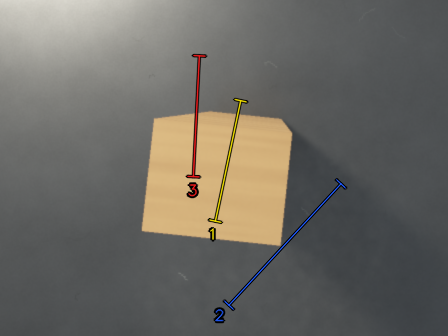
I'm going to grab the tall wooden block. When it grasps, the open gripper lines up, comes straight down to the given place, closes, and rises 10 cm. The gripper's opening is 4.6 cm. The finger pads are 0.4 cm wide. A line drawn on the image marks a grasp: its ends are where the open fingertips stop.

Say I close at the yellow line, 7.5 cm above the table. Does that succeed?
Yes.
